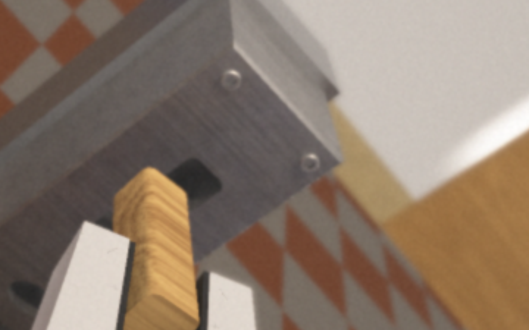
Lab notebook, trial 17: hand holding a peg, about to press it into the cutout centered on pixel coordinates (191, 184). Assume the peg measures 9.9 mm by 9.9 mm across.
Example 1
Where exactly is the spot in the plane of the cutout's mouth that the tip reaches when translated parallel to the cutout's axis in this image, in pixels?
(155, 123)
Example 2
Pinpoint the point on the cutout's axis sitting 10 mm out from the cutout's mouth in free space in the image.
(191, 212)
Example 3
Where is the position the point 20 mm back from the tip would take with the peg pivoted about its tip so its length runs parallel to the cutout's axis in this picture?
(144, 272)
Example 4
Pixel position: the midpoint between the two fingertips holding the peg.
(152, 280)
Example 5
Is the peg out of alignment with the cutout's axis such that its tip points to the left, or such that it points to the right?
Left
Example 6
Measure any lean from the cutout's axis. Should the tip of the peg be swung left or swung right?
It should be swung right.
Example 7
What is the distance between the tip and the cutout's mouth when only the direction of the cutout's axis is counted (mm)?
26
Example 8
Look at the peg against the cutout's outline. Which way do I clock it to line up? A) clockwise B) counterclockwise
A
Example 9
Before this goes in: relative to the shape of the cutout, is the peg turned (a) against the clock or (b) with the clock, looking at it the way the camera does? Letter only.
a
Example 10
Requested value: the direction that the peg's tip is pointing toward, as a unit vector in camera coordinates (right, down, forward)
[-0.11, -0.45, 0.88]
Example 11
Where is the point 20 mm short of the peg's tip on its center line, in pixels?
(153, 271)
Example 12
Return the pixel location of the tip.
(150, 198)
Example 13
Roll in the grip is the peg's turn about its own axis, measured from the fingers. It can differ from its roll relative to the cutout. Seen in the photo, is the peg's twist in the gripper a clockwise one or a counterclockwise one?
It's a clockwise twist.
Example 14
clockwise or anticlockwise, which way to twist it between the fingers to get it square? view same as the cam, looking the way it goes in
anticlockwise
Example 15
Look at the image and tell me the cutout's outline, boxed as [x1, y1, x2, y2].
[155, 154, 226, 213]
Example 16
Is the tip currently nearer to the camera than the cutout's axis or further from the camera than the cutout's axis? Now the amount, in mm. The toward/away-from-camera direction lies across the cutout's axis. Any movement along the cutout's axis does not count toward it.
15 mm nearer
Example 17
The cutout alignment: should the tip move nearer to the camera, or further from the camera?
Further
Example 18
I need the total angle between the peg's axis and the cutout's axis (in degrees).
4
